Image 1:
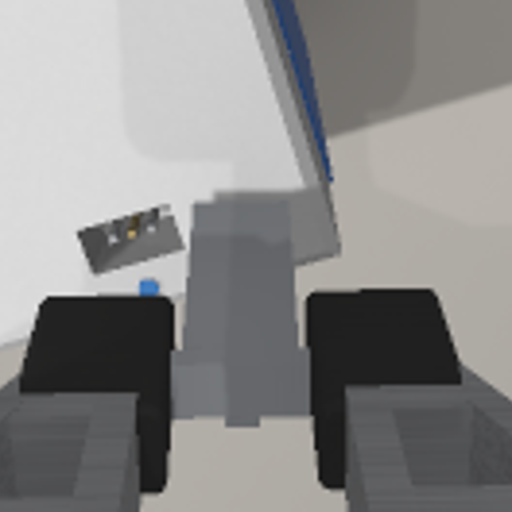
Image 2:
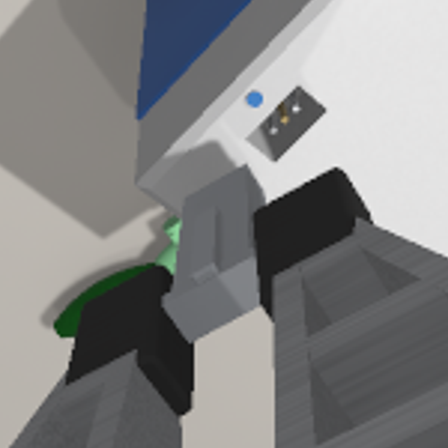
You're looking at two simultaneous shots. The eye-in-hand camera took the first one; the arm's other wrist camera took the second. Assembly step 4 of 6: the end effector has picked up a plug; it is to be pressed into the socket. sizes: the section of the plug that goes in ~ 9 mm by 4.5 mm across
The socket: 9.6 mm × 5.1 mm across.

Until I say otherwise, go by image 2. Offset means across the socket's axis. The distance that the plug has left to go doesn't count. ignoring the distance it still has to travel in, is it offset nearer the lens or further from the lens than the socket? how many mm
further from the lens, 6.7 mm
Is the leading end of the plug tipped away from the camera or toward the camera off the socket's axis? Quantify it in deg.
Away, 5.9 degrees
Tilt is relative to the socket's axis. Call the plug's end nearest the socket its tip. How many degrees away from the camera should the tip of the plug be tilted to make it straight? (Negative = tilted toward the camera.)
-5.9°
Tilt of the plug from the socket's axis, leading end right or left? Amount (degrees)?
Right, 2.3 degrees
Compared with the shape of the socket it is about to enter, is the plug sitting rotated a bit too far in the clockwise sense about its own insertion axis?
Yes
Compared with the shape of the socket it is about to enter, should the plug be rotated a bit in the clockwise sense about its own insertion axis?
No
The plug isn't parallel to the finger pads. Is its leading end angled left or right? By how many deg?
Left, 0.8 degrees
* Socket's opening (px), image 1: x=130, y=240
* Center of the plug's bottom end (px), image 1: x=241, y=221
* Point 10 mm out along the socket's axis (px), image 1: x=120, y=283
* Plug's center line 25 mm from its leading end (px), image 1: x=241, y=375
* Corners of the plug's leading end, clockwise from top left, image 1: x=193, y=201, x=288, y=199, x=288, y=240, x=194, y=242
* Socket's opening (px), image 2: x=286, y=124
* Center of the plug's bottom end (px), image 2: x=224, y=194
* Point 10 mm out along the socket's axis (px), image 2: x=295, y=160
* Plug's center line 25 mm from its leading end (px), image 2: x=221, y=290
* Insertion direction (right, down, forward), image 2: [-0.06, -0.42, 0.90]
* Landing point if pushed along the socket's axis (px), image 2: x=223, y=184
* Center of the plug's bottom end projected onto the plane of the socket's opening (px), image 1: x=241, y=211
